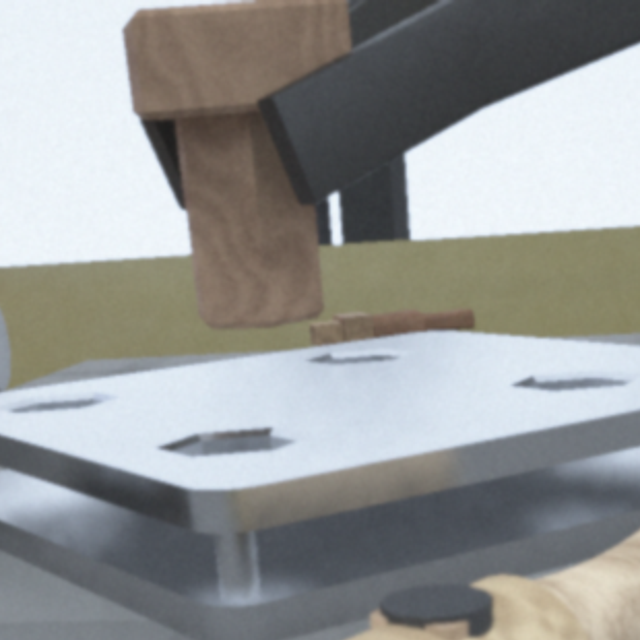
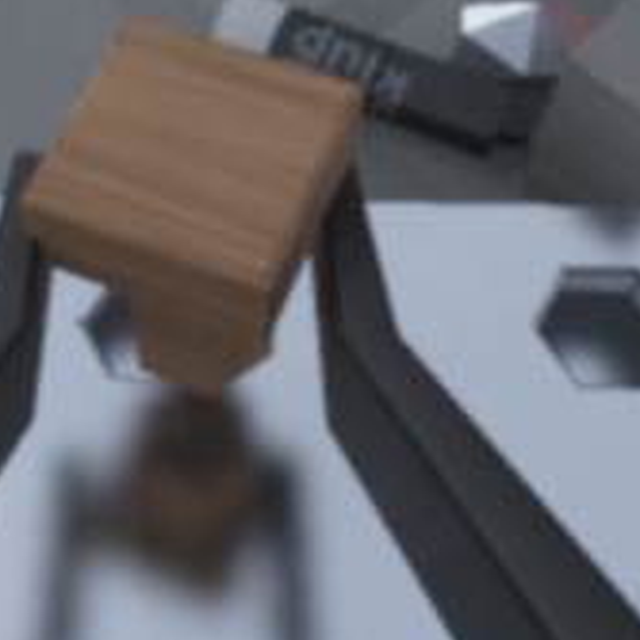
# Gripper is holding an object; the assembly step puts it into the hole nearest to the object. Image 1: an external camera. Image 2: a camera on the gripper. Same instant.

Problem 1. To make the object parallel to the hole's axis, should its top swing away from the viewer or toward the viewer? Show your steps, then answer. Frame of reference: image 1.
If it were straight, the object would be seen about 85° from end-on
It's seen about 82° from end-on
Its top leans 85 - 82 = 3° toward the viewer, so its lower end points away from the viewer
Answer: away
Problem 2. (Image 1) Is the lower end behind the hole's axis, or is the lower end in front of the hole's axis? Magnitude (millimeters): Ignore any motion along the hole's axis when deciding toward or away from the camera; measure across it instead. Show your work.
Image 1: lower end at (261, 320), hole at (234, 441)
Image 2: lower end at (201, 332), hole at (152, 318)
Let g be the gap along the axis, d the offset away from image 1's camera, and s the offset to the right in image 1
s ≈ 5.4 mm
In image 1 it looks 16.9 mm out along the axis: 0.99 g + 0.17 d = 16.9
In image 2 it looks 6.2 mm across the axis (right is positive): 0.85 d - 0.52 s = 6.2
Solving: g = 15.3 mm, d = 10.6 mm
Answer: 10.6 mm behind
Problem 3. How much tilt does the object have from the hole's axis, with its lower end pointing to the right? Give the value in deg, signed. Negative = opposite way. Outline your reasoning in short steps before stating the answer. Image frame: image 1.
Lower end at (261, 320)
30 mm back along its center line: (237, 98)
If it were straight, that would be at (240, 98)
The difference has a component of 3.4 px to the left
At about 7.32 px/mm, that's 3.4 / 7.32 = 0.5 mm
Its top leans asin(0.5 / 30) = 1° that way, so its lower end points to the right
Answer: 1
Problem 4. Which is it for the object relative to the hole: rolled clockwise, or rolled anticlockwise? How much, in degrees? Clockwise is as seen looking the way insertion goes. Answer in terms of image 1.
23° clockwise
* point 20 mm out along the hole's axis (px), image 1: (219, 295)
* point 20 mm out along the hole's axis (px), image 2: (151, 246)
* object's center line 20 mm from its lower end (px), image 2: (198, 248)
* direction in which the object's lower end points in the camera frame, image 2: [0.04, 0.56, 0.83]
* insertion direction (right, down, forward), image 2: [0.01, 0.53, 0.85]
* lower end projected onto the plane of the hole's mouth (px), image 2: (199, 383)
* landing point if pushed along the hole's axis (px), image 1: (271, 426)
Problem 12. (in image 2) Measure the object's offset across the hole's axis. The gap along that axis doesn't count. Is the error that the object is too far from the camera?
No
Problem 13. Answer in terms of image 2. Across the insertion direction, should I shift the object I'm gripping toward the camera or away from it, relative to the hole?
I should shift it away from the camera.
